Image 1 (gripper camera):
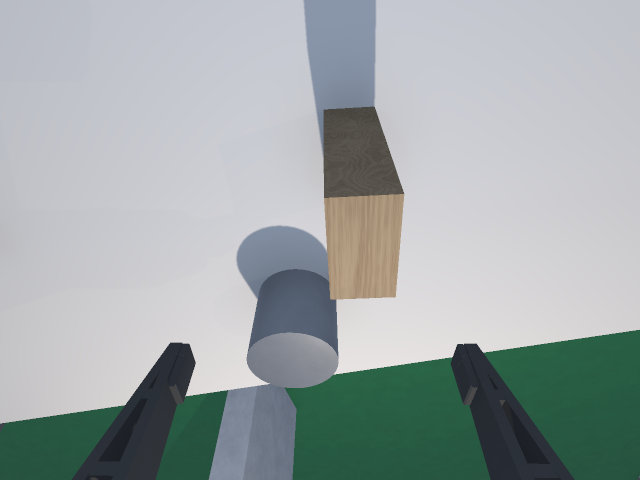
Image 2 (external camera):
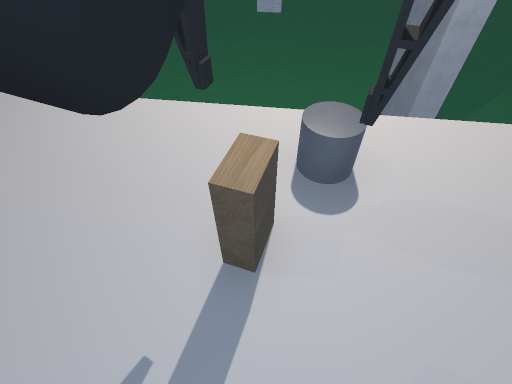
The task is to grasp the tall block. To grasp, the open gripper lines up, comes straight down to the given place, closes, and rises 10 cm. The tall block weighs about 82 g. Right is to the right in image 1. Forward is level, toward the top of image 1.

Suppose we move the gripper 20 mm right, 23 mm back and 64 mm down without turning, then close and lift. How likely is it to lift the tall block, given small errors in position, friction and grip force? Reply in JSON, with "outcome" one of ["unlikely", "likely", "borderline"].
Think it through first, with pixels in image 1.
Open fingertips: (277, 274) and (448, 274)
Their height above the table: 68 mm
Way in: clear.
Between the pads: nothing. They close 4 mm to the side of it.
Answer: {"outcome": "unlikely"}
